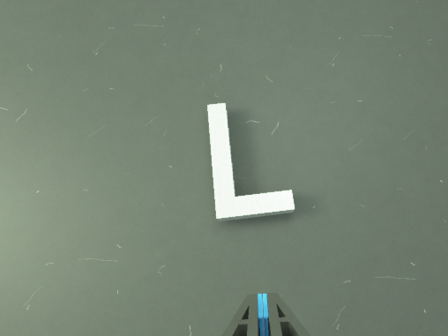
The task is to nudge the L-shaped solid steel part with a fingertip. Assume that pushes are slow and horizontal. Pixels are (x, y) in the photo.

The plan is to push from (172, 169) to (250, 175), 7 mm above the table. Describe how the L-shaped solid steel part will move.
It slides along with almost no turn.
